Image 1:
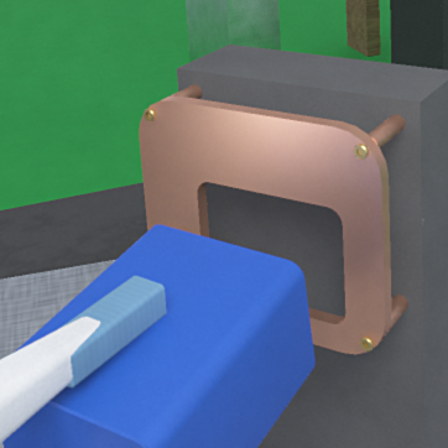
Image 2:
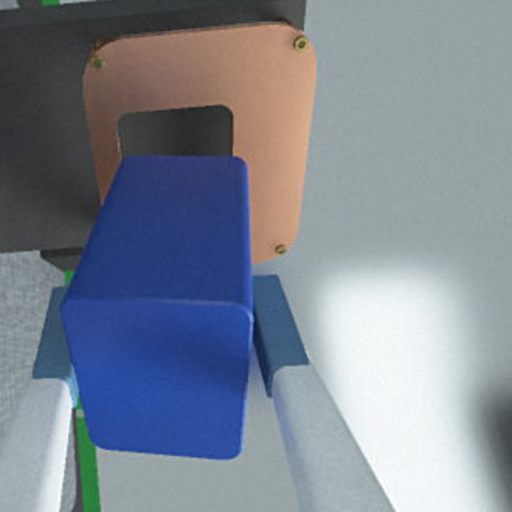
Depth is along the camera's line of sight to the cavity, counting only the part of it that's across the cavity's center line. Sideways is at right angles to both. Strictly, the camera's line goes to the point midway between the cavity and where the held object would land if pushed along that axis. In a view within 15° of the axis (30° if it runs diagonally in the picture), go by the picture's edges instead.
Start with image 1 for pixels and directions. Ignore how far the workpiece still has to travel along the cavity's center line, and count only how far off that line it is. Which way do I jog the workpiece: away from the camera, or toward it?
away
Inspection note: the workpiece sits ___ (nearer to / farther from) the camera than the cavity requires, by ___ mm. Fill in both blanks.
Nearer to, 2 mm
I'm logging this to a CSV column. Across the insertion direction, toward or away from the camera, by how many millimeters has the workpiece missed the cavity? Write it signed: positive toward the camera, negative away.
2
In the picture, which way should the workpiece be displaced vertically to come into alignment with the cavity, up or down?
Up
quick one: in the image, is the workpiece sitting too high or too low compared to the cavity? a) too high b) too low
b
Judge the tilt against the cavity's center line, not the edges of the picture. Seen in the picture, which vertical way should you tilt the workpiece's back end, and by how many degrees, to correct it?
Up, 6°
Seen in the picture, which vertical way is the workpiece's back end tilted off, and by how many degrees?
Down, 6°
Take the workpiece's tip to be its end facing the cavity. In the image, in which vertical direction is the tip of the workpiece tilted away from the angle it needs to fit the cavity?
Up
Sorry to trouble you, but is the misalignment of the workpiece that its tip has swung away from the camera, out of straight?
No
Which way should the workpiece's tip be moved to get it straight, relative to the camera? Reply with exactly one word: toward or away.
away
